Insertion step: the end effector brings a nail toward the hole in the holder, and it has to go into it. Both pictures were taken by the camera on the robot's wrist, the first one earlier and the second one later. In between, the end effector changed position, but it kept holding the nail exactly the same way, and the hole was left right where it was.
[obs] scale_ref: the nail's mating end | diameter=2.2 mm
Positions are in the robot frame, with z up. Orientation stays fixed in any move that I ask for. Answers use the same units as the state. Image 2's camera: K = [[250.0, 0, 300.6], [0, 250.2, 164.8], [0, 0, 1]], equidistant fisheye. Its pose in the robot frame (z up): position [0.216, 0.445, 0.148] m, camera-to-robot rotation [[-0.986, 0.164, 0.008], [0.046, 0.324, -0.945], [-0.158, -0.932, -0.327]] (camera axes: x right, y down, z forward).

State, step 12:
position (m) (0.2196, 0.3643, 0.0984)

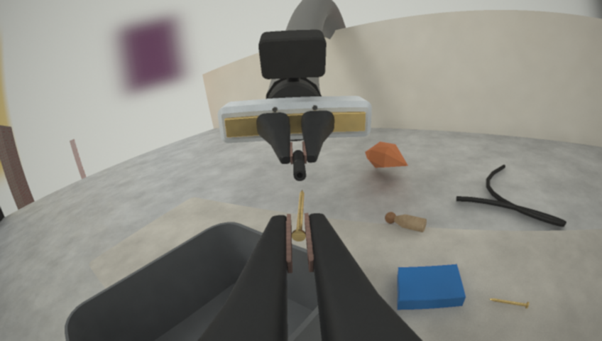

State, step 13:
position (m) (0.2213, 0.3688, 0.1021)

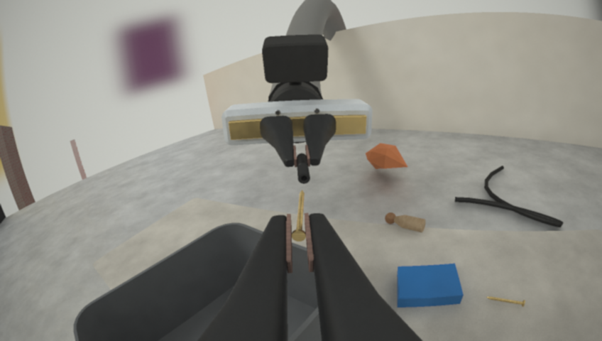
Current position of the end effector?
(0.2213, 0.3688, 0.1021)
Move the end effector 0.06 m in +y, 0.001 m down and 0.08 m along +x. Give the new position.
(0.3013, 0.4288, 0.1011)
